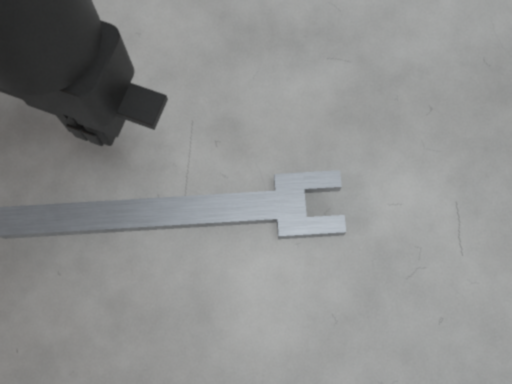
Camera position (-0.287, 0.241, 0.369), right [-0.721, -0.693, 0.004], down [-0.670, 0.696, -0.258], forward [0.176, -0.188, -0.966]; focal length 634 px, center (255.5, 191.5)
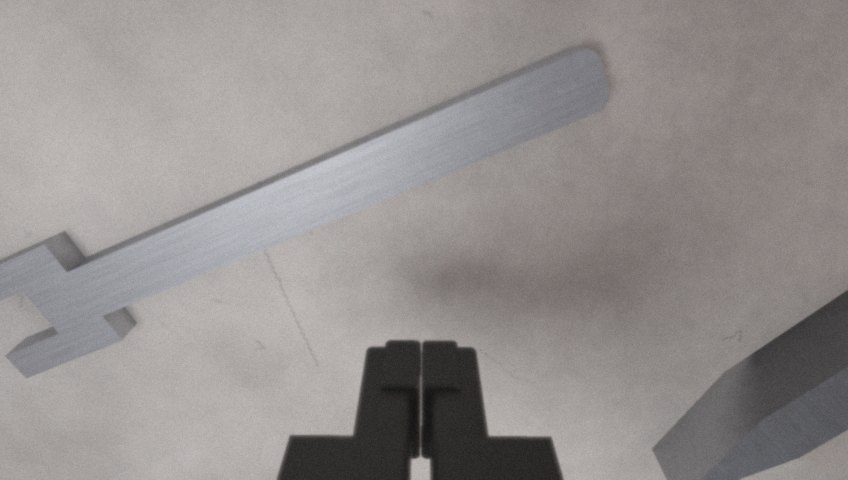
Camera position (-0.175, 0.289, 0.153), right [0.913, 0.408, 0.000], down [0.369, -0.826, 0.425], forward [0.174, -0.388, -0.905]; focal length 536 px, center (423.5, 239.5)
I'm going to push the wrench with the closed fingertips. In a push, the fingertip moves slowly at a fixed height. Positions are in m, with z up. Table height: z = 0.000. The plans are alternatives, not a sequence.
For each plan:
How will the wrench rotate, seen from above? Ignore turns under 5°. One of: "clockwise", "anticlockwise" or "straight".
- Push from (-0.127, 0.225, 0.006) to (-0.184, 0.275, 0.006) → anticlockwise
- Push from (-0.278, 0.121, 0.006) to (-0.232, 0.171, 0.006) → straight
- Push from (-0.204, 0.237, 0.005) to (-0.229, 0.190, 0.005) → straight
